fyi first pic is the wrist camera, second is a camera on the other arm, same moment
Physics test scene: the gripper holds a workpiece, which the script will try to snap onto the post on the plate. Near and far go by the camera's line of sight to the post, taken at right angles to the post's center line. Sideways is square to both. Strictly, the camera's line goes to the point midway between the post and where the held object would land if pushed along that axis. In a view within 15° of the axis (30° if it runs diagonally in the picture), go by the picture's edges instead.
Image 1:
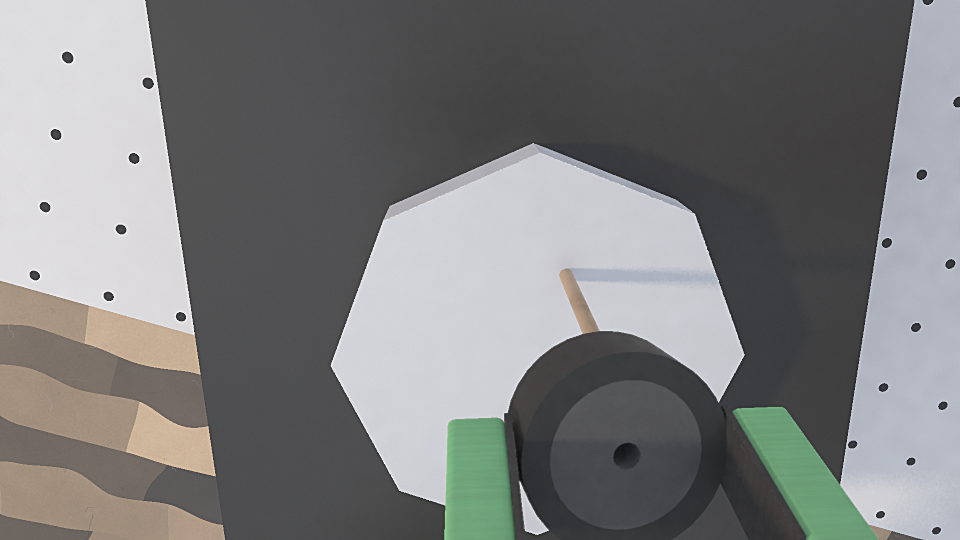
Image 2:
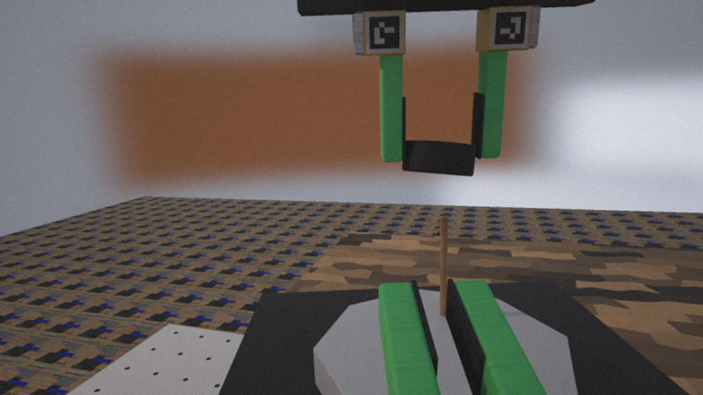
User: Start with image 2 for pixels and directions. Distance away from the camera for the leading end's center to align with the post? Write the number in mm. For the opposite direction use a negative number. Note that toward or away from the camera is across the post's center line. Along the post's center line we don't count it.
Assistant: 3.6
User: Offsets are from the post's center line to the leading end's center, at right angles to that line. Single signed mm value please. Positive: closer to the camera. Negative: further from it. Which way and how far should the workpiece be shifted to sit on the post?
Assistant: -3.6
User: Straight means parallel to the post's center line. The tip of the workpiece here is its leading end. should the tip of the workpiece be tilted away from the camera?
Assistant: yes
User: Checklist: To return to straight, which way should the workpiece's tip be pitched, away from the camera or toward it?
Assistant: The tip should be pitched 10° away from the camera.
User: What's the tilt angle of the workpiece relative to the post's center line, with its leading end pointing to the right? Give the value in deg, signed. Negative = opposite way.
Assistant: -5
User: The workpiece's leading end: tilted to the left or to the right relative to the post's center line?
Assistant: left
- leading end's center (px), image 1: [599, 423]
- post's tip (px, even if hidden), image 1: [601, 355]
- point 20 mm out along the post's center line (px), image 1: [622, 404]
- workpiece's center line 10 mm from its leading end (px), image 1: [619, 446]
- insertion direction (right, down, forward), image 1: [-0.02, -0.30, 0.95]
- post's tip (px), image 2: [444, 216]
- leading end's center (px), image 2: [436, 173]
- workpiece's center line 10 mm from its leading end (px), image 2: [439, 151]
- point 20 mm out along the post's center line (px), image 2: [444, 174]
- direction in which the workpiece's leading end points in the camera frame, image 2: [-0.09, 0.99, 0.06]
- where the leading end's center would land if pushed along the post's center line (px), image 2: [436, 218]
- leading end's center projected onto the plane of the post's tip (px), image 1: [579, 368]
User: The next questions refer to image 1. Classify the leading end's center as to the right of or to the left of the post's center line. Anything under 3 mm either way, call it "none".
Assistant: left
